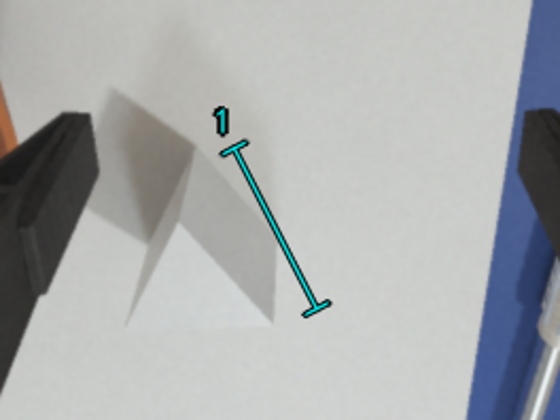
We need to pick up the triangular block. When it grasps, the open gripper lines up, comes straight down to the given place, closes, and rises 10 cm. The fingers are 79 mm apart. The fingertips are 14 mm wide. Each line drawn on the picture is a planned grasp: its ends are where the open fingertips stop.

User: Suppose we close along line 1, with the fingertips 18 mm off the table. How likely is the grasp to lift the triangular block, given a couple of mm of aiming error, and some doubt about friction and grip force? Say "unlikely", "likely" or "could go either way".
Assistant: unlikely
